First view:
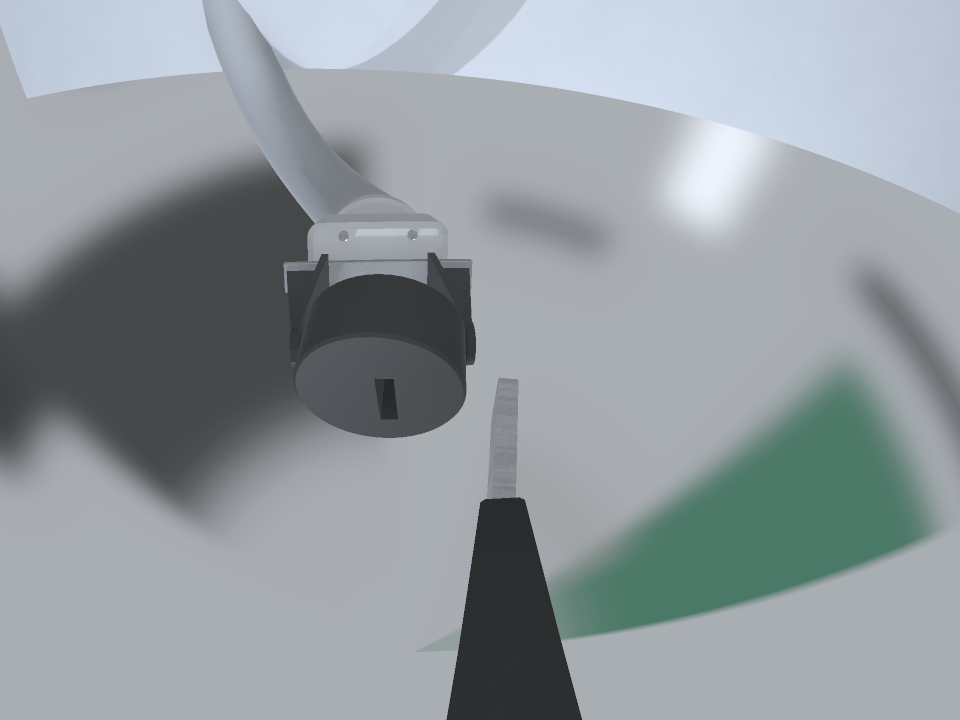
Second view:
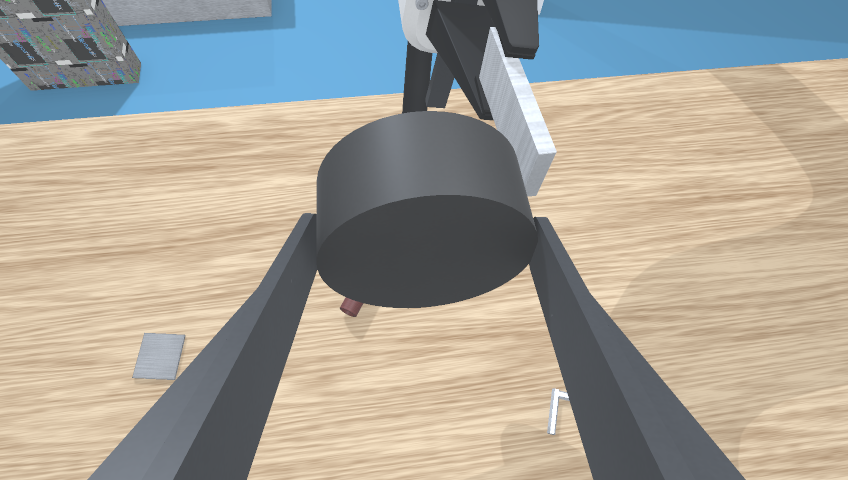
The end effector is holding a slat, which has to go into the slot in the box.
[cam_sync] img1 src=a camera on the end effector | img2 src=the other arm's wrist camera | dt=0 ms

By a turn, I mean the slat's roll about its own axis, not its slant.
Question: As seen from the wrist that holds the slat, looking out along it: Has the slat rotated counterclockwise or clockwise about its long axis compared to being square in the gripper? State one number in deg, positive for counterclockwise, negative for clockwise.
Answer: -7.4

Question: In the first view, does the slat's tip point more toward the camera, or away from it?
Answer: Away
